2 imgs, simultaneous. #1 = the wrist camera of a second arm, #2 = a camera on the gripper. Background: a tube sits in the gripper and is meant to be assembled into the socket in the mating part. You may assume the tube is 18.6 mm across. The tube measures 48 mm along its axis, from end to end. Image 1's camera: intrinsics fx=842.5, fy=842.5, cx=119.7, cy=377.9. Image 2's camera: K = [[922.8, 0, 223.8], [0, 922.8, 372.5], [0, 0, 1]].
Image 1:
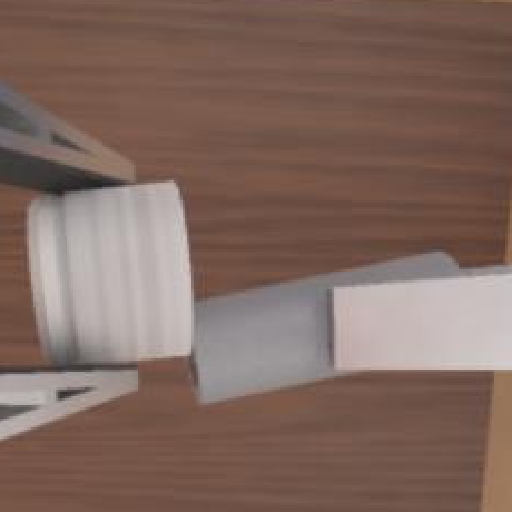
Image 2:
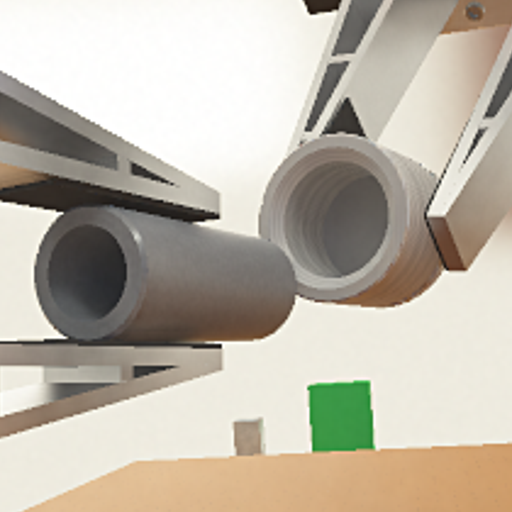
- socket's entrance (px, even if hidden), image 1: (181, 269)
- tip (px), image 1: (189, 354)
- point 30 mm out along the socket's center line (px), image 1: (360, 250)
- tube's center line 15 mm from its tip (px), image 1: (270, 338)
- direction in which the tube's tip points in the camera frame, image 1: [-0.98, 0.20, -0.01]
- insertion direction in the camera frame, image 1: [-0.99, 0.10, -0.01]
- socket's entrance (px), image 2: (329, 218)
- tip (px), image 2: (249, 288)
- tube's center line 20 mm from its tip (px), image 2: (193, 283)
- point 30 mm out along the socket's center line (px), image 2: (233, 193)
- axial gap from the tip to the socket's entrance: 1.1 mm
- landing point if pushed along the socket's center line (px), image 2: (252, 289)
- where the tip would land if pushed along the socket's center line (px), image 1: (183, 355)

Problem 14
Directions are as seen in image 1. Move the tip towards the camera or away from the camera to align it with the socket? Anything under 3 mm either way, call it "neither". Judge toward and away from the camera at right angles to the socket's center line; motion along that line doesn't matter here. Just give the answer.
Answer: towards

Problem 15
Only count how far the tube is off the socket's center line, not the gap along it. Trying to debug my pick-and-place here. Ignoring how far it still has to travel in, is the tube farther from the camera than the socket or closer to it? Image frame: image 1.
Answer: Farther

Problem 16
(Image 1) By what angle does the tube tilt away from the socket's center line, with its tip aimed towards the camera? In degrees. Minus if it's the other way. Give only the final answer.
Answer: 0.8

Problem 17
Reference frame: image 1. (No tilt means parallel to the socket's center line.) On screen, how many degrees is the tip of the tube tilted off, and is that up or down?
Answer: 5.7°, down

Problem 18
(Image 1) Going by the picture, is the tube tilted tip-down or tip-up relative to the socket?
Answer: tip-down
